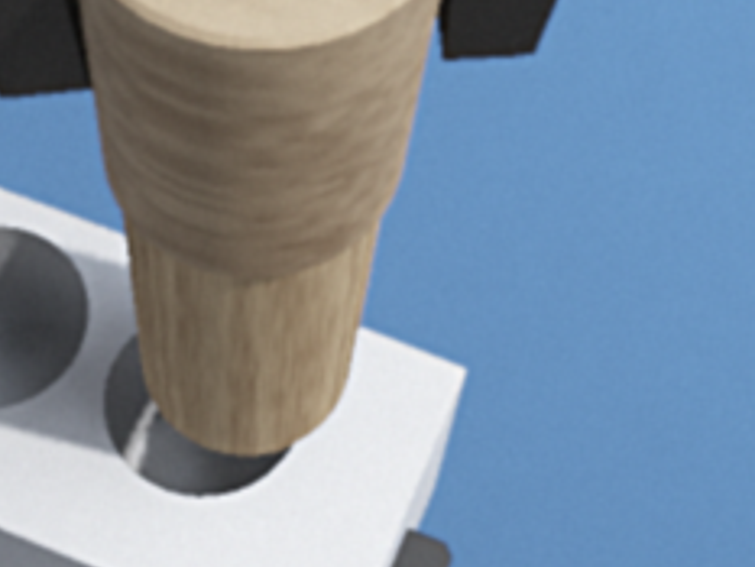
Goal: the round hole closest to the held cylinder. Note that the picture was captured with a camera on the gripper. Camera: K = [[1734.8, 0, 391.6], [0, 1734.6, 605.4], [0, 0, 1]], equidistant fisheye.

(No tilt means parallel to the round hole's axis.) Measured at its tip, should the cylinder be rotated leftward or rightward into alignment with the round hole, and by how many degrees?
Rightward, 2.0°
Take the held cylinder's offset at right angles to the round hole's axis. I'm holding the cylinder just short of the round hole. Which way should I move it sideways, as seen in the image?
Left.
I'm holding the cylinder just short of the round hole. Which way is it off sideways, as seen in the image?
Right.
